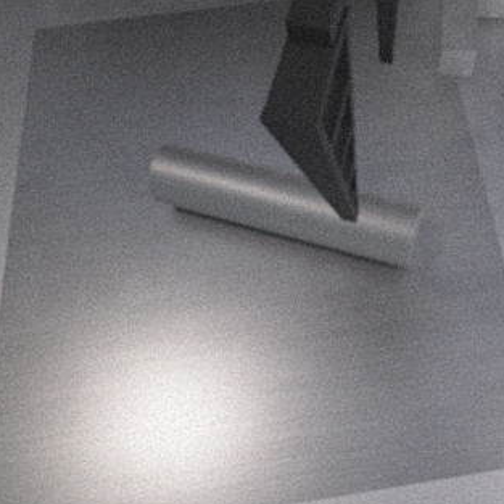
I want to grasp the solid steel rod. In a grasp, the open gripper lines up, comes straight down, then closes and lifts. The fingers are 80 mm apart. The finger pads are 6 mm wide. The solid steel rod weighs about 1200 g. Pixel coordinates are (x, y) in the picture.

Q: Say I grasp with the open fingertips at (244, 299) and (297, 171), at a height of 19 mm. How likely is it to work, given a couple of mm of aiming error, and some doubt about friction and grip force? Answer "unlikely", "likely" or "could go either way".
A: could go either way
